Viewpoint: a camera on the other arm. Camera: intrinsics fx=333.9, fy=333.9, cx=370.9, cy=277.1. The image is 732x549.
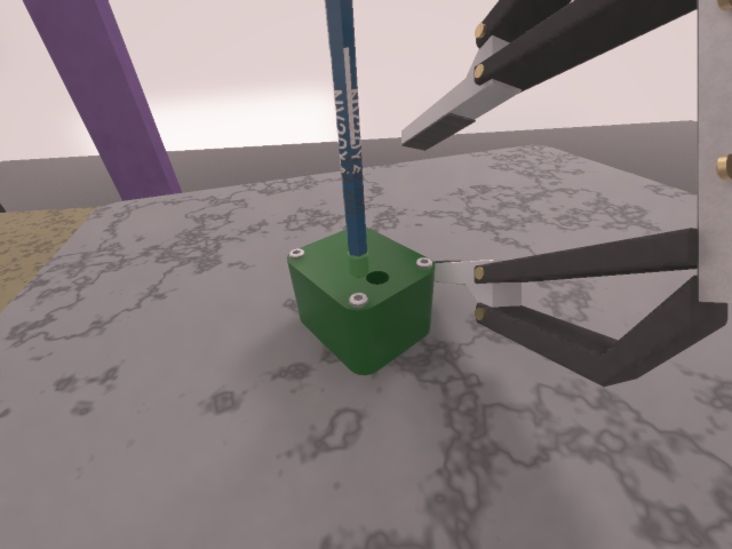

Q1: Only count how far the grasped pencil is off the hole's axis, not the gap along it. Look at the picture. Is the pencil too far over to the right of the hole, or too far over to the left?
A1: left
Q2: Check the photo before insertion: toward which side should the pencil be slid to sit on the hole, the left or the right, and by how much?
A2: The right, 6.7 mm
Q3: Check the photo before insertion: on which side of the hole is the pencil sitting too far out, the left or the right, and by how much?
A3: The left, 6.7 mm
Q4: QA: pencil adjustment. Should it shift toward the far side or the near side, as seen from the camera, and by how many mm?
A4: Far side, 6.4 mm
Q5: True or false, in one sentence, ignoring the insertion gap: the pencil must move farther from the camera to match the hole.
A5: True, it must move farther from the camera.
